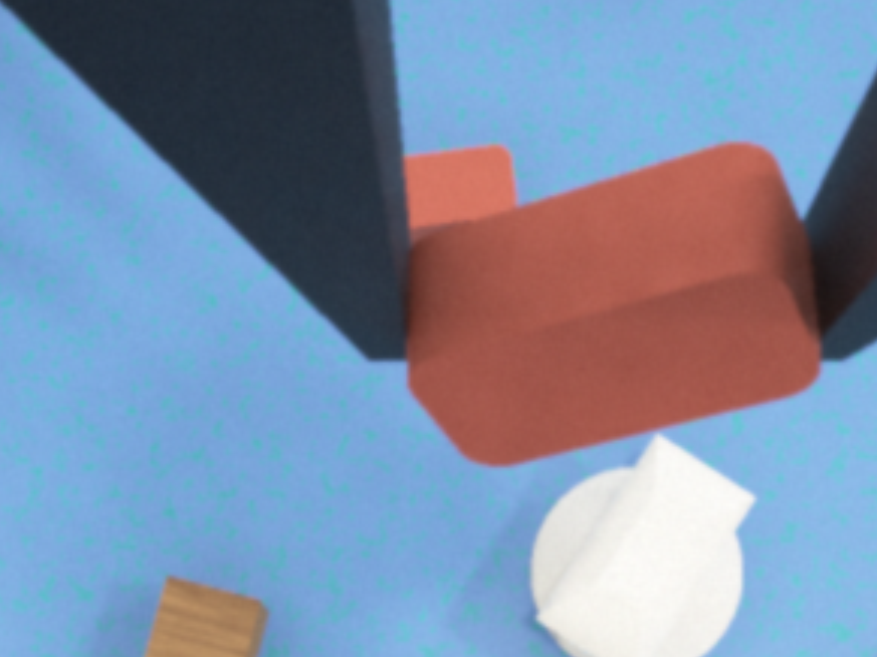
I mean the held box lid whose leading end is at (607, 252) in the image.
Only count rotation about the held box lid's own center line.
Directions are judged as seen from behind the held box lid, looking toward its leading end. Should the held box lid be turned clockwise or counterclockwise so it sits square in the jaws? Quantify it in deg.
24.1° clockwise
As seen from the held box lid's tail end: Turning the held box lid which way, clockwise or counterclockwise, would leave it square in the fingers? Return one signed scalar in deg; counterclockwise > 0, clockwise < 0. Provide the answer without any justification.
-24.1
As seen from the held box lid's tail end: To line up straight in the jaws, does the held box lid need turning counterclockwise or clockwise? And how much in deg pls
24.1° clockwise
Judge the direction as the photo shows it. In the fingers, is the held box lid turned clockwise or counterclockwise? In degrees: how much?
24.1° counterclockwise
